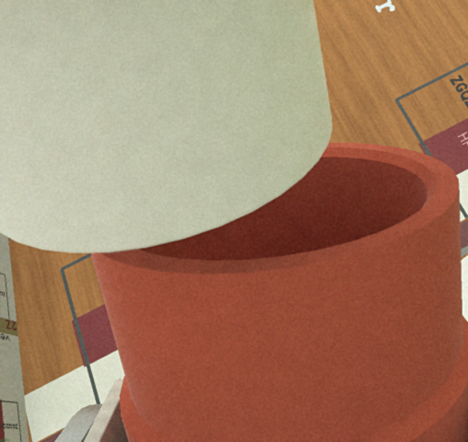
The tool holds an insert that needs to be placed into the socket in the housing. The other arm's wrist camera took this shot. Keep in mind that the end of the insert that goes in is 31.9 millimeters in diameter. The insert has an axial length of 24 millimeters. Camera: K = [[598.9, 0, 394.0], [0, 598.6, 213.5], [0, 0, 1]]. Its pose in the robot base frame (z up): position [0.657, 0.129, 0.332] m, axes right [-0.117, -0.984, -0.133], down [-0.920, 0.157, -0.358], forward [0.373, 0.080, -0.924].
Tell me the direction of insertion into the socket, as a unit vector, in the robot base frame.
[-0.72, 0.11, -0.68]
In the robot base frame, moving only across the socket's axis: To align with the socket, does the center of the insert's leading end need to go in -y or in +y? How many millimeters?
-y, 8 mm
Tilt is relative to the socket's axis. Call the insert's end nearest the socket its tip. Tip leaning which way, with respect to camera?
Away from the camera.
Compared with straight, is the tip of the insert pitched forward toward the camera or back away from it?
The tip is pitched back away from the camera.
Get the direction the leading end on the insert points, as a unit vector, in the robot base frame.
[-0.51, 0.10, -0.85]
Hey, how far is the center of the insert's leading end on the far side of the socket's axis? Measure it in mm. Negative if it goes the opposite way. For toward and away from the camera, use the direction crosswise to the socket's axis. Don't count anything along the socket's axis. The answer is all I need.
-8
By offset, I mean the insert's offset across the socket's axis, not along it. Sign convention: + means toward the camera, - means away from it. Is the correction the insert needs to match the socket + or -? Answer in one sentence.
The correction is -.
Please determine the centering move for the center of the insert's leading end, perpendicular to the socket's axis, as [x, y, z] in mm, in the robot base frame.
[7.1, -7.5, -8.7]
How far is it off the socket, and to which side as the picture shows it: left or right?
11 mm to the left
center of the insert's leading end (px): [166, 143]
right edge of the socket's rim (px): [418, 168]
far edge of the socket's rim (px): [265, 153]
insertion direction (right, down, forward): [0.06, 0.93, 0.37]
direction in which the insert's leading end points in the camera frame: [0.08, 0.79, 0.61]
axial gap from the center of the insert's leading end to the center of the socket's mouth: 9 mm
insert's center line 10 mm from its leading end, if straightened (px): [144, 34]
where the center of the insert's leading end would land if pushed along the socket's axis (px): [185, 231]
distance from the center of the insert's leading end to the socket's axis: 14 mm
